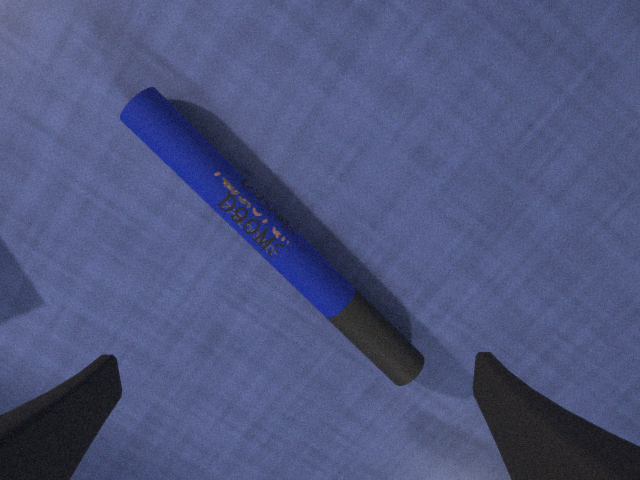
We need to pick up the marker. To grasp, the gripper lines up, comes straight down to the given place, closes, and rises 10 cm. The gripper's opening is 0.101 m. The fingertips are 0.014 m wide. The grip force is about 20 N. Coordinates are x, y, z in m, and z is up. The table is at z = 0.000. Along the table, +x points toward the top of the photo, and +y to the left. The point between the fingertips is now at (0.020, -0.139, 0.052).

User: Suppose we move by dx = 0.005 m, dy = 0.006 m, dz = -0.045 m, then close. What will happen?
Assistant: It's held firmly, and lifts cleanly.
